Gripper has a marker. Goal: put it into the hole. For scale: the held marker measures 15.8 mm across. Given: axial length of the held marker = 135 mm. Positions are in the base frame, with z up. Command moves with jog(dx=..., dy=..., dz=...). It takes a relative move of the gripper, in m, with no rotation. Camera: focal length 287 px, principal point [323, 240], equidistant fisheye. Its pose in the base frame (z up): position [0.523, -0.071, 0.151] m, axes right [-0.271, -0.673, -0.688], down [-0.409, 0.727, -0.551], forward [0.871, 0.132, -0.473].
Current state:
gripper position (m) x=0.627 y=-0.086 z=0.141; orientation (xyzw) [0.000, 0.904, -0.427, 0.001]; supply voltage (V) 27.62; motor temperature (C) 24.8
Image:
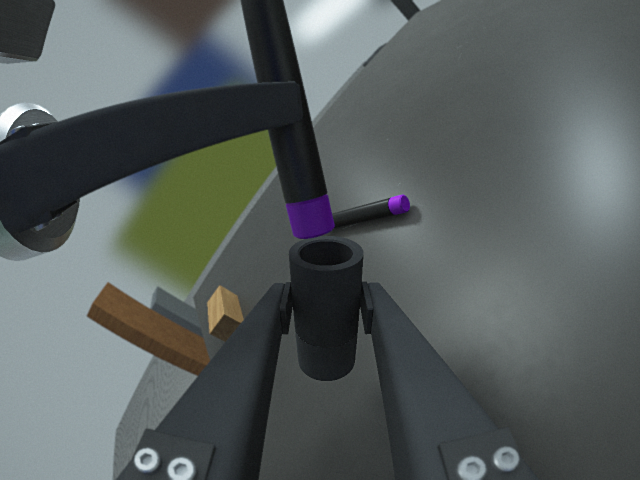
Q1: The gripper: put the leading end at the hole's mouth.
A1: jog(dx=0.003, dy=0.003, dz=-0.011)
